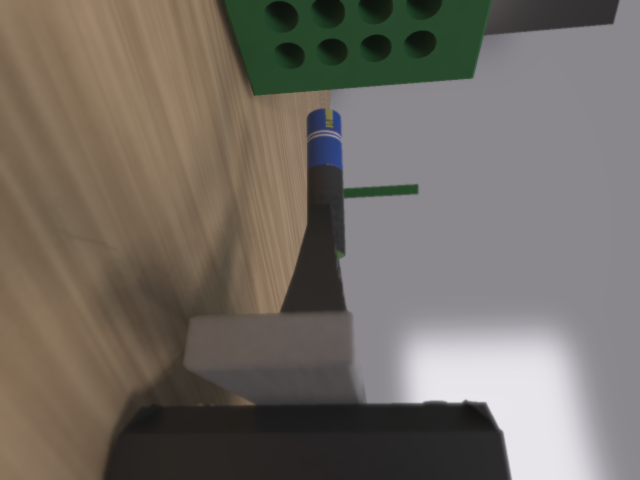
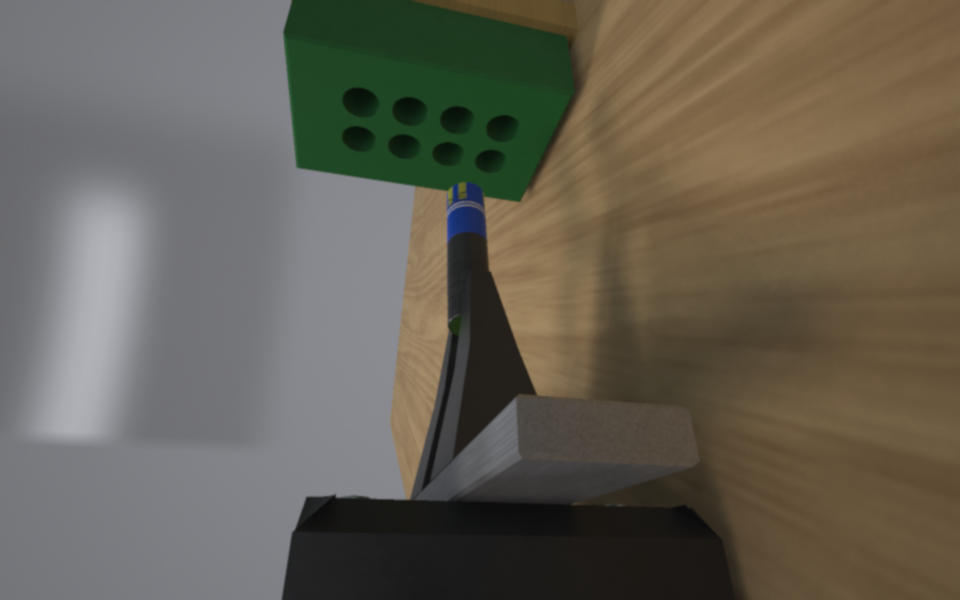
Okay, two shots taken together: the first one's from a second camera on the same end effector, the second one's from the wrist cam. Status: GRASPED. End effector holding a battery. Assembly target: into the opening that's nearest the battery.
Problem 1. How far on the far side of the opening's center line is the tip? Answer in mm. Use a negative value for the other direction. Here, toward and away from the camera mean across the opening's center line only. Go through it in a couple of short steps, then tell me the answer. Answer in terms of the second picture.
The second picture: tip at x=465, y=195, opening at x=457, y=120
The first picture: tip at x=323, y=117, opening at x=331, y=52
Let g be the gap along the axis, d the offset away from the second picture's camera, and s the offset to the right in the second picture
s ≈ 2.6 mm
In the second picture it looks 19.9 mm out along the axis: 0.67 g + 0.74 d - 0.01 s = 19.9
In the first picture it looks 18.4 mm out along the axis: 0.63 g - 0.74 d + 0.22 s = 18.4
Solving: g = 29.0 mm, d = 0.6 mm
Answer: 0.6

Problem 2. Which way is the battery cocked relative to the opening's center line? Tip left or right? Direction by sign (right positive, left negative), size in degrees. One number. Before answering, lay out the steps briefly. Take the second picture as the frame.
Tip at x=465, y=195
20 mm back along its center line: x=467, y=248
If it were straight, that would be at x=465, y=255
The difference has a component of 2.1 px right
At about 3.85 px/mm, that's 2.1 / 3.85 = 0.5 mm
Its back end leans asin(0.5 / 20) = 1° that way, so its tip points left
Answer: -1

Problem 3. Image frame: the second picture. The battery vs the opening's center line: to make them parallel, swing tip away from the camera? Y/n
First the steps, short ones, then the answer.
Tip at x=465, y=195
20 mm back along its center line: x=467, y=248
If it were straight, that would be at x=465, y=255
The difference has a component of 6.1 px towards the camera
At about 2.17 px/mm, that's 6.1 / 2.17 = 2.8 mm
Its back end leans asin(2.8 / 20) = 8° that way, so its tip points away from the camera
Answer: no
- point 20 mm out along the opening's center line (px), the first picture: x=332, y=95
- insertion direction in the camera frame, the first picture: [0.00, -0.88, 0.48]
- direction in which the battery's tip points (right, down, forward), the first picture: [-0.02, -0.94, 0.35]
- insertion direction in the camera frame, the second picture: [0.00, -0.88, 0.48]
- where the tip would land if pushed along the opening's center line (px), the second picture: x=465, y=122
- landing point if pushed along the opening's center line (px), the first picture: x=324, y=52
